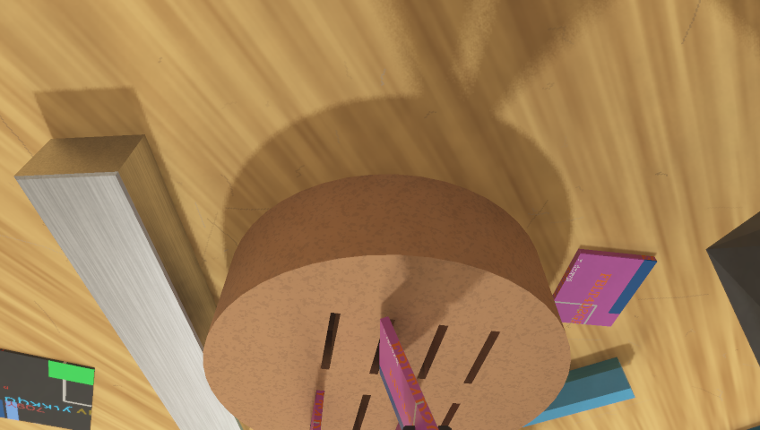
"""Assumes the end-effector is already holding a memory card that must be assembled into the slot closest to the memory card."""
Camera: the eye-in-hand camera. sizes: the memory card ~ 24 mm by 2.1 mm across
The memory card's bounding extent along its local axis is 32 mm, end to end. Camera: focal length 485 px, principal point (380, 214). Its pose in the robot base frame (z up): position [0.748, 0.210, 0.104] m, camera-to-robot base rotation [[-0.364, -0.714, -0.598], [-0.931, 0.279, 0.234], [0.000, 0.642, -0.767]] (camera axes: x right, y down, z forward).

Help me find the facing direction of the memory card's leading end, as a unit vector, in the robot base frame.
[0.16, 0.30, -0.94]
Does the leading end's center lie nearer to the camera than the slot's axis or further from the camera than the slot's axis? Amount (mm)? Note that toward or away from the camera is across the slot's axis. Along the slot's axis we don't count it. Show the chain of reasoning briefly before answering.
Leading end at (383, 345), slot at (381, 348)
Gap along the axis ≈ 1.9 mm
Pushed straight in, it lands at (383, 339)
Its miss has a component of 8.8 px nearer to the camera
Scale that way ≈ 2.33 px/mm
Offset = 8.8 / 2.33 = 3.8 mm
Answer: Nearer, 3.8 mm
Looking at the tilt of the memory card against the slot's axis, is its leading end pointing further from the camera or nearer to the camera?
Nearer
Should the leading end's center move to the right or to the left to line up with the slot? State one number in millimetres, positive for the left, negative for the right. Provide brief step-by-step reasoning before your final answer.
Leading end at (383, 345), slot at (381, 348)
Gap along the axis ≈ 1.9 mm
Pushed straight in, it lands at (383, 339)
Its miss has a component of 2.0 px to the right
Scale that way ≈ 3.91 px/mm
Offset = 2.0 / 3.91 = 0.5 mm
Answer: 0.5
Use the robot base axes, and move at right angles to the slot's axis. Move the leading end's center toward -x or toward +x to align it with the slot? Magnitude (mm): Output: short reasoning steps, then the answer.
Move to the right ≈ -0.5 mm, along [-0.36, -0.93, 0.00]
Move further from the camera ≈ 3.8 mm, along [-0.93, 0.36, 0.00]
x: -0.5 × -0.36 + 3.8 × -0.93 = -3.4 mm
Answer: -x, 3.4 mm
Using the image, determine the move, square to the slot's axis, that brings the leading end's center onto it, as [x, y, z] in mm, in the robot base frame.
[-3.3, 1.8, 0.0]
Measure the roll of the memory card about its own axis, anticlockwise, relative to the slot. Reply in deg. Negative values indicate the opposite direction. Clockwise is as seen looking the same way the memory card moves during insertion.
10
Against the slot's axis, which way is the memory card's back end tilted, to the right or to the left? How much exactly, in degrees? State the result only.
Right, 20 degrees
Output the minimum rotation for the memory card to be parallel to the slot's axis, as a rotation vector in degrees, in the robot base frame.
[-17, 9, 0]
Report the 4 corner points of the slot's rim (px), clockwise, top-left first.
(385, 318), (395, 319), (377, 374), (369, 373)
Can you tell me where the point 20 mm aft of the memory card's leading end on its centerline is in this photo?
(414, 419)
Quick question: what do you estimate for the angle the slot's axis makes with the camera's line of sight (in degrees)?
55 degrees
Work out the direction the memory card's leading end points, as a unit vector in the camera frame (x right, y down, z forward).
[-0.33, -0.63, 0.70]
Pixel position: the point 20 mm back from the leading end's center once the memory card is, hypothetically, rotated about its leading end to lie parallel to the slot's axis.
(383, 423)
